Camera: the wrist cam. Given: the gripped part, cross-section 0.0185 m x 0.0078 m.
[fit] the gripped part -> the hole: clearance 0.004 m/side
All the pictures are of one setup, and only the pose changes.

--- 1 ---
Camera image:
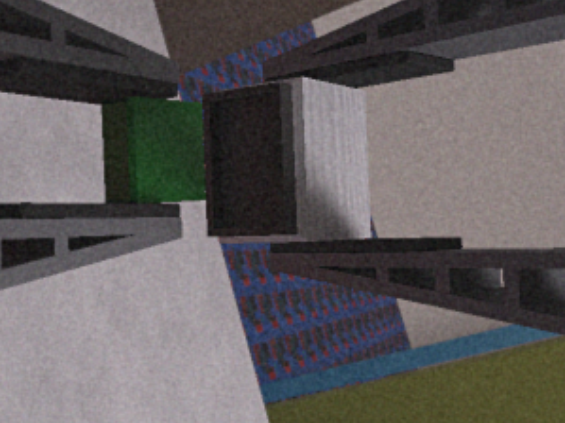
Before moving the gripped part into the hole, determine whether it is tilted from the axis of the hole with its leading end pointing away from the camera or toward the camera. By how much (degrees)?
0 degrees

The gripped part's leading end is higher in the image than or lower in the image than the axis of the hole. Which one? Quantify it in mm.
Higher, 1.0 mm

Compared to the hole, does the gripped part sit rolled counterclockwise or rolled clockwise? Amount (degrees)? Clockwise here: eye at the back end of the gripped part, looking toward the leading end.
Clockwise, 1 degree

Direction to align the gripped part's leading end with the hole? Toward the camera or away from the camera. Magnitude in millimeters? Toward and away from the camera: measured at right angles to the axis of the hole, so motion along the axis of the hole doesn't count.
Toward, 3.2 mm

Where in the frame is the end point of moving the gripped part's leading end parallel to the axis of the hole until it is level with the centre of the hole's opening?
(229, 155)

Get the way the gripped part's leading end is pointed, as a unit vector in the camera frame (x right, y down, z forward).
[0.63, -0.03, 0.77]

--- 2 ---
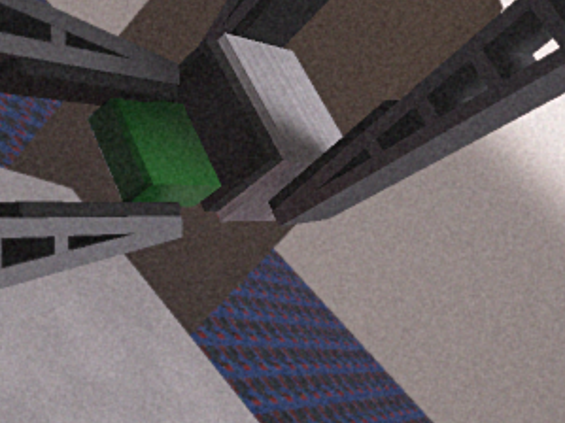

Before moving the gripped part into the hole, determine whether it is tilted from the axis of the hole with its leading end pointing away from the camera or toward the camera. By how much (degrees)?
0 degrees

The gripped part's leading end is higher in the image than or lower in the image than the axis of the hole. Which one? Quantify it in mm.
Lower, 6.2 mm

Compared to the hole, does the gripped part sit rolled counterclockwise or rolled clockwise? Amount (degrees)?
Clockwise, 2 degrees

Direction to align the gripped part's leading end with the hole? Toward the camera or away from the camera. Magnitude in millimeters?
Away, 5.6 mm

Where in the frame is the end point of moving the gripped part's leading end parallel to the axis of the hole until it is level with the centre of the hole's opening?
(223, 157)

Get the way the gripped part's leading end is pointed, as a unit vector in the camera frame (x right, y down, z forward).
[0.63, 0.00, 0.77]

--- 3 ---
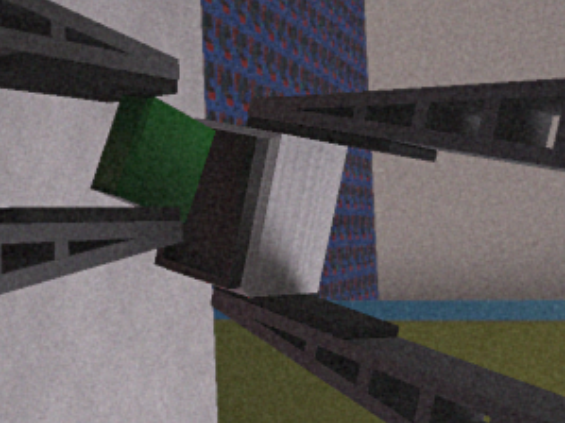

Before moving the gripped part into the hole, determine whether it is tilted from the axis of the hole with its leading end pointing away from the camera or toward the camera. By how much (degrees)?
Away, 1 degree

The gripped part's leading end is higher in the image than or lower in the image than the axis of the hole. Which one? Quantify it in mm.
Higher, 5.4 mm

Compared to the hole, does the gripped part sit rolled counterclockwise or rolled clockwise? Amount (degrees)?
0 degrees

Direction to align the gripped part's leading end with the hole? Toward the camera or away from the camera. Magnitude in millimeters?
Away, 0.5 mm

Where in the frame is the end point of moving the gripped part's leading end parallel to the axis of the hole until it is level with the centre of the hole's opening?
(207, 176)

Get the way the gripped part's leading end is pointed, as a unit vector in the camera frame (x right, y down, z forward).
[0.57, 0.24, 0.78]

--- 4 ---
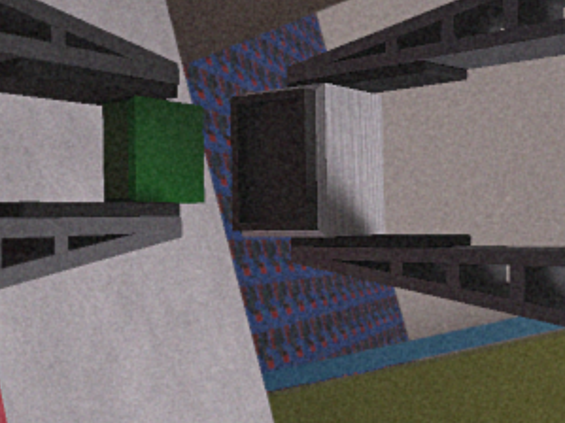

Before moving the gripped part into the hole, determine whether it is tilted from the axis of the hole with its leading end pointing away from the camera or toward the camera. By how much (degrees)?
0 degrees

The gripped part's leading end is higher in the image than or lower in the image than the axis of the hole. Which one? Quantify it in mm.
0.0 mm

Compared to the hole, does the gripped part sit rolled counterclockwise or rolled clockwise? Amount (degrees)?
0 degrees

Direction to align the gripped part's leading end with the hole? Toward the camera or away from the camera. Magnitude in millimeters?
0.0 mm

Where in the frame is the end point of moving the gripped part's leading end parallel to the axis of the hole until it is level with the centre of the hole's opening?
(267, 161)

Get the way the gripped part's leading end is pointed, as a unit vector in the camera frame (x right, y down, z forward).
[0.63, 0.00, 0.77]

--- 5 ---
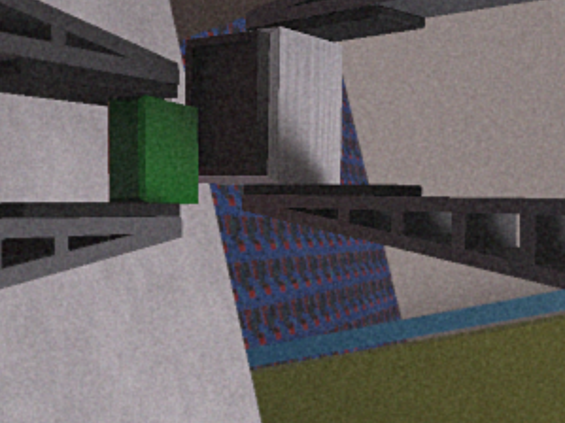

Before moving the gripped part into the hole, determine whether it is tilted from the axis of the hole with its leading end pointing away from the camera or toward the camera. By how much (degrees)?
Away, 10 degrees

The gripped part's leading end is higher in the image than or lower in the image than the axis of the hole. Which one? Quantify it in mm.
Lower, 11.3 mm

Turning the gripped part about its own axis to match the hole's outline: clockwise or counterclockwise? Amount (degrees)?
Clockwise, 2 degrees

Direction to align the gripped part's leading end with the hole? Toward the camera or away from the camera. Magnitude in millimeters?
Away, 6.1 mm

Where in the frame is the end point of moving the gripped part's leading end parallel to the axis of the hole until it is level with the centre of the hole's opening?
(236, 161)

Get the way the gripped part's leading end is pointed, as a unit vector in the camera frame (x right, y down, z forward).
[0.49, 0.01, 0.87]

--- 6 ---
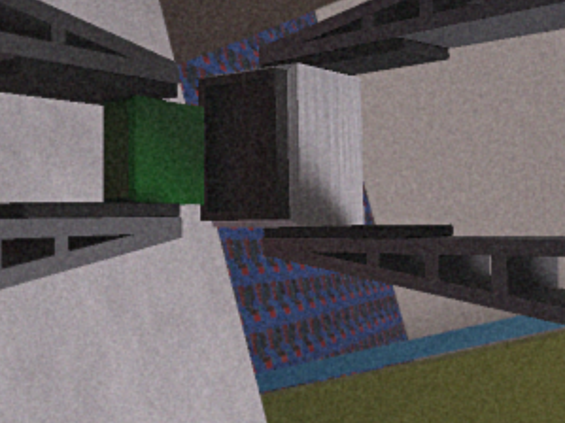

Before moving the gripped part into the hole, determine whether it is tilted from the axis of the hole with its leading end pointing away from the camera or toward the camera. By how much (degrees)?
0 degrees

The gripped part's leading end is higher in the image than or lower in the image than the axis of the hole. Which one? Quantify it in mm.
Lower, 2.9 mm

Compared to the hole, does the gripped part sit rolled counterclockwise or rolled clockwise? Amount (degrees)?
0 degrees

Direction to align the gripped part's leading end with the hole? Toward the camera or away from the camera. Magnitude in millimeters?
Toward, 1.2 mm

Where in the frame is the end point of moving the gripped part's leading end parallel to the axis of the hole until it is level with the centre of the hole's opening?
(230, 160)

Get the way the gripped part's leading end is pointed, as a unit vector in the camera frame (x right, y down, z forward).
[0.63, 0.02, 0.77]

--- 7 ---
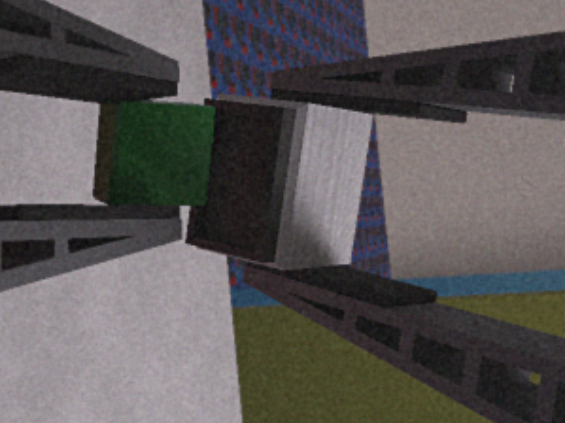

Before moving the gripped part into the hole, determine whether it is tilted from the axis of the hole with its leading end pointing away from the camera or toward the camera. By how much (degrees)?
Toward, 17 degrees

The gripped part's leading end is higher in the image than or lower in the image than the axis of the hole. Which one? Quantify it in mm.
Higher, 4.4 mm

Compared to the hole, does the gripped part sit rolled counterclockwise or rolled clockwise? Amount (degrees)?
Clockwise, 1 degree

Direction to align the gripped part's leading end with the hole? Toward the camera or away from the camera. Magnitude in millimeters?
Toward, 0.9 mm

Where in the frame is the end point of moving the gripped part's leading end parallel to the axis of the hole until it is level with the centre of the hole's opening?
(229, 156)

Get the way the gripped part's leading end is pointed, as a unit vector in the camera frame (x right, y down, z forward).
[0.83, -0.01, 0.55]

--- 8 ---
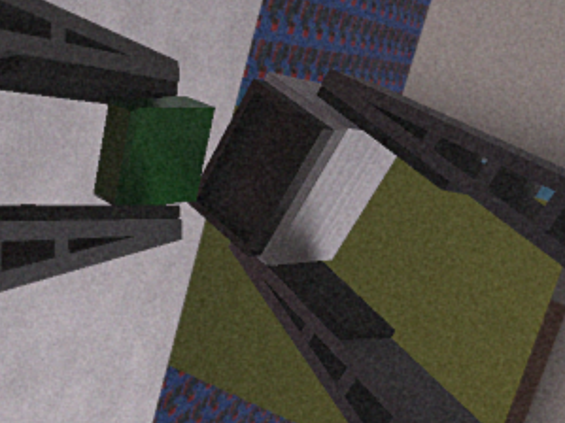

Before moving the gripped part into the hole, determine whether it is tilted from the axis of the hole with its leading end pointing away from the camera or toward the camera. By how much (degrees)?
Toward, 5 degrees

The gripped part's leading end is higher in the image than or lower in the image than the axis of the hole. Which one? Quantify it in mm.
Higher, 3.0 mm

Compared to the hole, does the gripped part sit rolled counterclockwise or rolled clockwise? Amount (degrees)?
Counterclockwise, 15 degrees

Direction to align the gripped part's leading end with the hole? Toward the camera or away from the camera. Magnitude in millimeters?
Toward, 4.8 mm

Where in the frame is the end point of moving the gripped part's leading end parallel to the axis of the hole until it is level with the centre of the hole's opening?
(232, 151)

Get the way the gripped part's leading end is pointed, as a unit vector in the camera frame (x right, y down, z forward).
[0.70, -0.09, 0.71]
